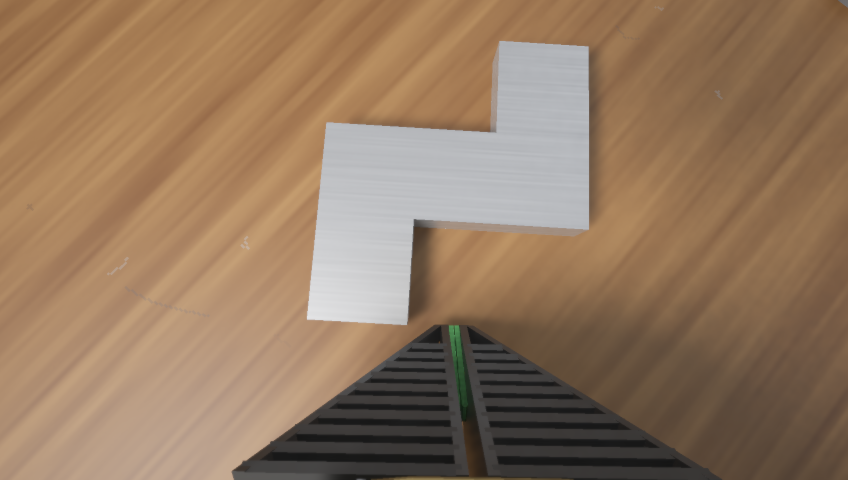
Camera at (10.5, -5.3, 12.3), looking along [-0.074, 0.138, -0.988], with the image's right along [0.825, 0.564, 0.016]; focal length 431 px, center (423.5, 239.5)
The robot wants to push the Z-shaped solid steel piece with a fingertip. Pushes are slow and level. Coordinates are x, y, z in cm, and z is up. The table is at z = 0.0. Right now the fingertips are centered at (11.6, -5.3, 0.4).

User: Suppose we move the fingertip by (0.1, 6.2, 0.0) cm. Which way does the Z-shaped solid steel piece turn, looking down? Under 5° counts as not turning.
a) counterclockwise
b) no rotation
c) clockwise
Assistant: a
